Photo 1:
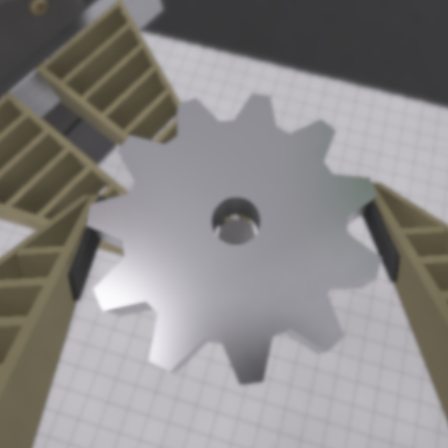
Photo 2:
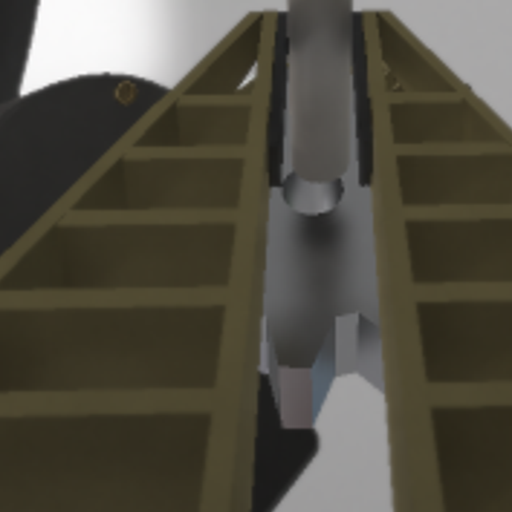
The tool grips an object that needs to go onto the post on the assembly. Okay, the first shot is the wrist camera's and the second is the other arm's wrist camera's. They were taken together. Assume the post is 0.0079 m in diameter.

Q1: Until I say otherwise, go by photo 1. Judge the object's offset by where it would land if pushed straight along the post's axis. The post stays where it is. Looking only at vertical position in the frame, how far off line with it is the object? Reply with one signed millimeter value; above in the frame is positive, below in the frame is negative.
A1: -1.5 mm

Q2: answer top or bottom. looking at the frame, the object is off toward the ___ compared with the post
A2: bottom
